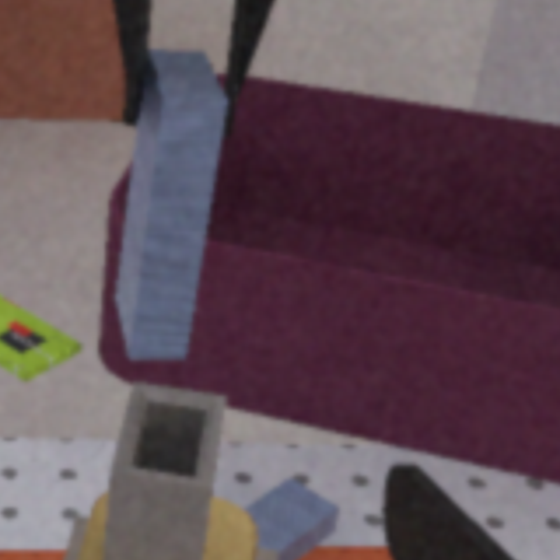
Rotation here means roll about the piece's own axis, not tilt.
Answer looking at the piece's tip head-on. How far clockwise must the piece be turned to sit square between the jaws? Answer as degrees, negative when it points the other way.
-16.2
